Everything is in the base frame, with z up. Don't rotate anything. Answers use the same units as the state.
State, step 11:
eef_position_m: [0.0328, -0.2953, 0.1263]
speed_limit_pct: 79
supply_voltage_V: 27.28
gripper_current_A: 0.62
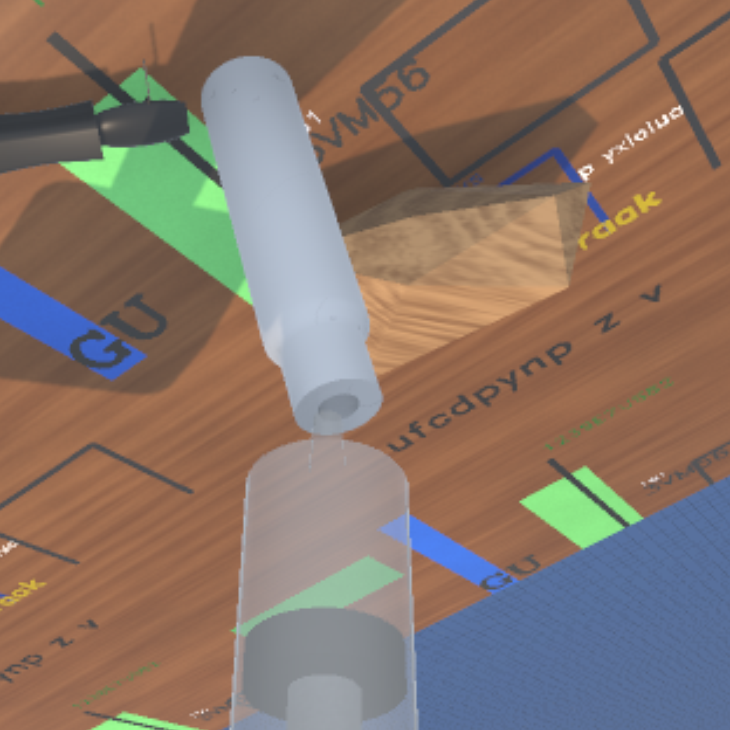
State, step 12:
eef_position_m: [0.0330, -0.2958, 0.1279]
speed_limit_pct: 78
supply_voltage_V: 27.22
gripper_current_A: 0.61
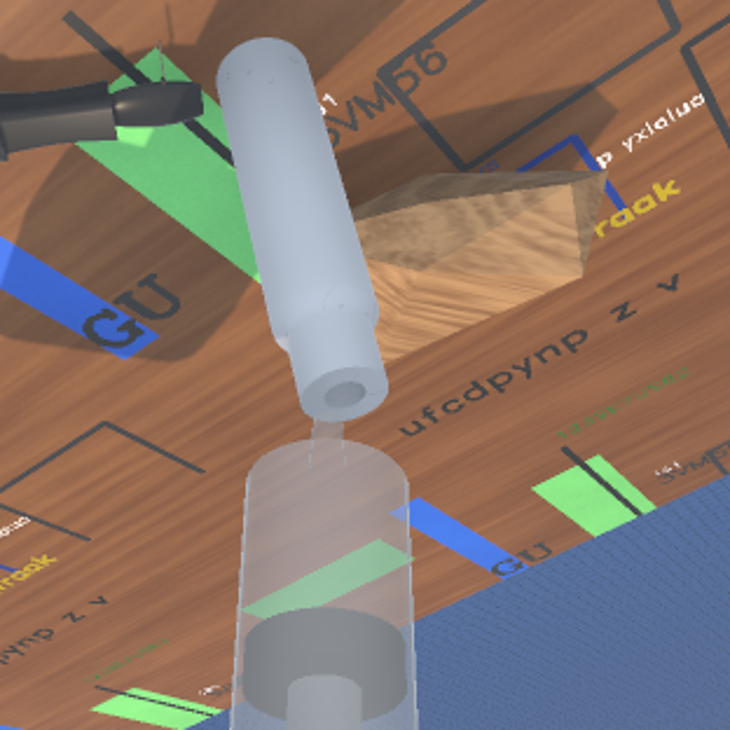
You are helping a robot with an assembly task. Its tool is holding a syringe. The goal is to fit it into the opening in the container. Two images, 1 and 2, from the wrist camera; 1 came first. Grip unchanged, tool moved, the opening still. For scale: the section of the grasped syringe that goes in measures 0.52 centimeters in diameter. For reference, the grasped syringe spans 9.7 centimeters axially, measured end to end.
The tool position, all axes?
[0.0330, -0.2958, 0.1279]
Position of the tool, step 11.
[0.0328, -0.2953, 0.1263]
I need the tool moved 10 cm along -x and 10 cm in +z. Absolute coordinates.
[-0.0670, -0.2958, 0.2279]
